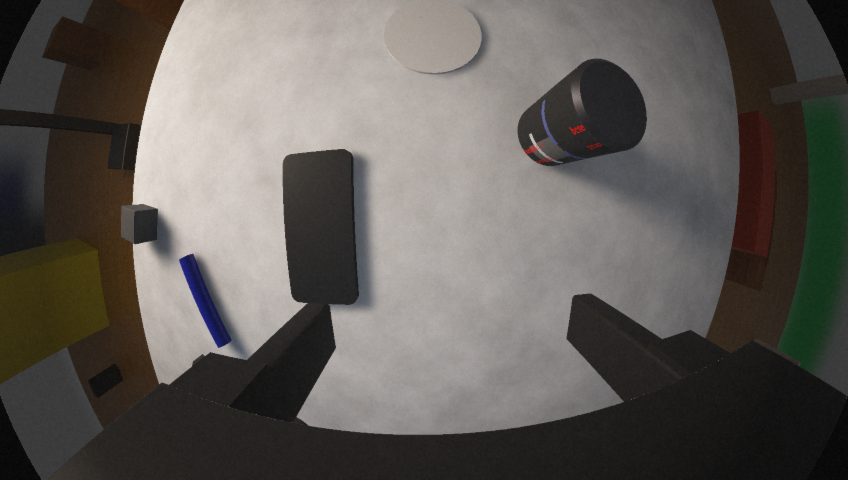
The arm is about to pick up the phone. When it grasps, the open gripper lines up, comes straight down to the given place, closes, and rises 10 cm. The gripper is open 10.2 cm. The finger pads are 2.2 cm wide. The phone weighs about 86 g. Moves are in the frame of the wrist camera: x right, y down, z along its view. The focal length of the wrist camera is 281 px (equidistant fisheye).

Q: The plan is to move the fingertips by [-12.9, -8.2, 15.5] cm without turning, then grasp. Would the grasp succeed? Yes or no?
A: Yes

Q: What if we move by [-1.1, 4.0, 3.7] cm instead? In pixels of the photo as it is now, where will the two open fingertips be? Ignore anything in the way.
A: [339, 370] and [514, 367]

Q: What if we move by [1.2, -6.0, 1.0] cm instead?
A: [364, 187] and [581, 187]

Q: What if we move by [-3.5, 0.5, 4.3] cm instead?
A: [300, 310] and [474, 310]

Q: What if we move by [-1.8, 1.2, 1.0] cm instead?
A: [306, 341] and [521, 339]

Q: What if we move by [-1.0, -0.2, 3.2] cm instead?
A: [333, 304] and [523, 300]

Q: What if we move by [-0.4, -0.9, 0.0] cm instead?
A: [323, 306] and [562, 299]

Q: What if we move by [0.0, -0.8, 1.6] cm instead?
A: [343, 300] and [554, 293]

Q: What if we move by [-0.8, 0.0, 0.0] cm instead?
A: [315, 325] and [552, 319]
